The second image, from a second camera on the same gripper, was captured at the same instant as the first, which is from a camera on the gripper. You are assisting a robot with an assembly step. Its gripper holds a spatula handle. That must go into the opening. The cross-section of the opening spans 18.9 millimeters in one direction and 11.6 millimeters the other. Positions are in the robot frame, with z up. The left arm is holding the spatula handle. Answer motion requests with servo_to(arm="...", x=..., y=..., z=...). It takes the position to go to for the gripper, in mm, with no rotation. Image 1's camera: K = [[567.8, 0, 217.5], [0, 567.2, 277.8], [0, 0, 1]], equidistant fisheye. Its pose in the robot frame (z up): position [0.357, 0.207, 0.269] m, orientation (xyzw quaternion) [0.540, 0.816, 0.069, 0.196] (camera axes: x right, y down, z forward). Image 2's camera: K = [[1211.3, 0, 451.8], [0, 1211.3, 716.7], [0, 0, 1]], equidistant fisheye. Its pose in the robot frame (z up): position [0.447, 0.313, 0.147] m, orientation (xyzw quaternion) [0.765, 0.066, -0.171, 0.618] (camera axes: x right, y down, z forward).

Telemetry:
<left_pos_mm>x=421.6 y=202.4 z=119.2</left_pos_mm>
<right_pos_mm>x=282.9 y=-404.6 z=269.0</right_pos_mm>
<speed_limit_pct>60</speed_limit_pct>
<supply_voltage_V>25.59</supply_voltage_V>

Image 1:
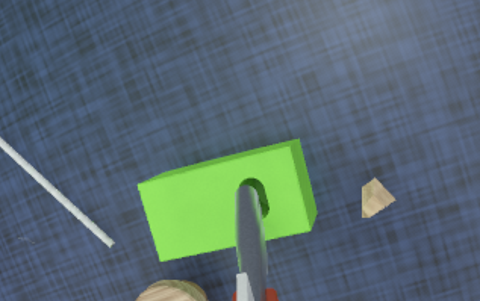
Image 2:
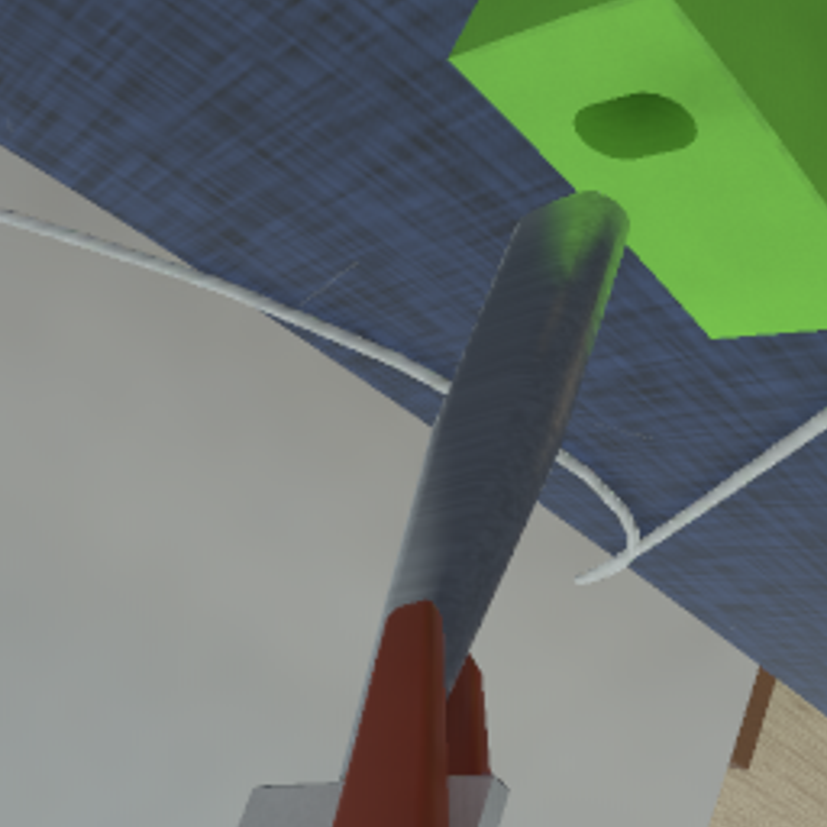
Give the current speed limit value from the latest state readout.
60%
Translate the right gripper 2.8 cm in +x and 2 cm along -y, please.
servo_to(arm="right", x=310.9, y=-424.6, z=269.0)
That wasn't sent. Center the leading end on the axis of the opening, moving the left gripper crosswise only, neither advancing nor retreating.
servo_to(arm="left", x=424.5, y=202.5, z=119.2)
